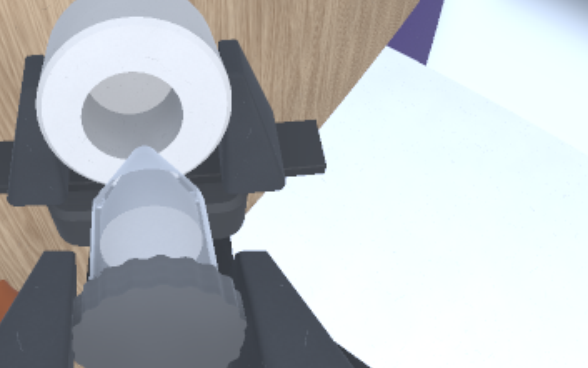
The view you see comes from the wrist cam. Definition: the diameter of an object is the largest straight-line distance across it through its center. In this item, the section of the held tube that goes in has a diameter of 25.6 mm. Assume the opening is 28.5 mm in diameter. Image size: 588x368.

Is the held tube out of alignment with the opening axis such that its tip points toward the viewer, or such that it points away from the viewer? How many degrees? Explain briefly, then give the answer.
Tip at [144, 156]
50 mm back along its center line: [156, 305]
If it were straight, that would be at [155, 303]
The difference has a component of 1.9 px away from the viewer
At about 3.44 px/mm, that's 1.9 / 3.44 = 0.6 mm
Its rear end leans asin(0.6 / 50) = 1° that way, so its tip points toward the viewer
=> Toward, 1 degree

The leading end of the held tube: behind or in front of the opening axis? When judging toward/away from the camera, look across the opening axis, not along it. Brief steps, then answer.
Tip at [144, 156], opening at [132, 117]
Gap along the axis ≈ 17.7 mm
Pushed straight in, it lands at [141, 120]
Its miss has a component of 3.6 px away from the viewer
Scale that way ≈ 3.08 px/mm
Offset = 3.6 / 3.08 = 1.2 mm
=> Behind

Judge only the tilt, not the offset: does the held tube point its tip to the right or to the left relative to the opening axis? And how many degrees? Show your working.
Tip at [144, 156]
50 mm back along its center line: [156, 305]
If it were straight, that would be at [155, 303]
The difference has a component of 1.0 px to the right
At about 5.29 px/mm, that's 1.0 / 5.29 = 0.2 mm
Its rear end leans asin(0.2 / 50) = 0° that way
=> 0 degrees
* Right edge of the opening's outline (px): [183, 113]
